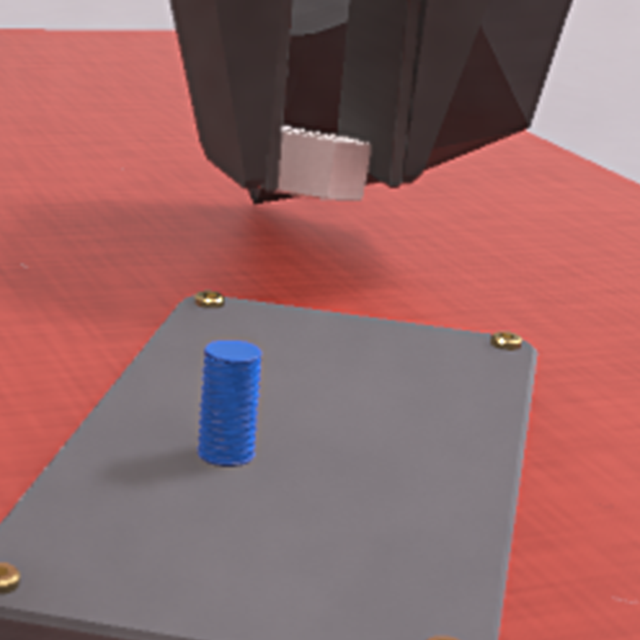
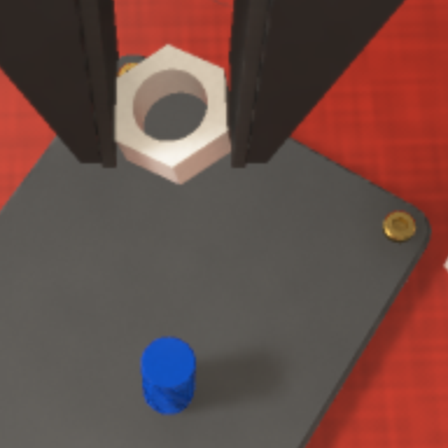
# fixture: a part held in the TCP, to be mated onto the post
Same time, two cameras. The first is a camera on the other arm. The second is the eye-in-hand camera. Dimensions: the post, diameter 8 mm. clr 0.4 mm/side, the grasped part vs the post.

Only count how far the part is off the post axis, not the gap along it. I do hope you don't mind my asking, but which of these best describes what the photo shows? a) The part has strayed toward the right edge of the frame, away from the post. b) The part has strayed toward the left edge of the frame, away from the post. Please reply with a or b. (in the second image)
a
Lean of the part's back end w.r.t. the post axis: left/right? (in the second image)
Left
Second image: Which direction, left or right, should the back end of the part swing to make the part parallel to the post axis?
Right
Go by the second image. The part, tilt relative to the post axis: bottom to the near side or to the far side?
Far side
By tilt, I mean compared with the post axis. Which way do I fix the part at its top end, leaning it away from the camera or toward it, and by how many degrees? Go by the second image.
Away from the camera, 8.4°
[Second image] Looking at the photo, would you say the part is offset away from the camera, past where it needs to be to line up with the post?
Yes
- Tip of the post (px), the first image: [233, 349]
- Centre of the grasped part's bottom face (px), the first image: [299, 191]
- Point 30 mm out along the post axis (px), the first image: [248, 131]
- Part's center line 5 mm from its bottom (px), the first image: [306, 149]
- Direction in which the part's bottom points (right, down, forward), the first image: [-0.16, 0.97, 0.16]
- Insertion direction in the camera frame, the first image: [-0.08, 0.93, 0.35]
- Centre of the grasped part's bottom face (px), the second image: [178, 126]
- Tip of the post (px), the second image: [168, 362]
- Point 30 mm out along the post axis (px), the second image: [167, 286]
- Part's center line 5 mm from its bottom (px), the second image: [172, 111]
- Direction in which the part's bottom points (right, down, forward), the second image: [0.15, 0.15, 0.98]
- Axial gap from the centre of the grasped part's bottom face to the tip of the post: 28.1 mm
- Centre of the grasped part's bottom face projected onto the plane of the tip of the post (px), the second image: [177, 223]
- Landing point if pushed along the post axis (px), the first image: [281, 412]
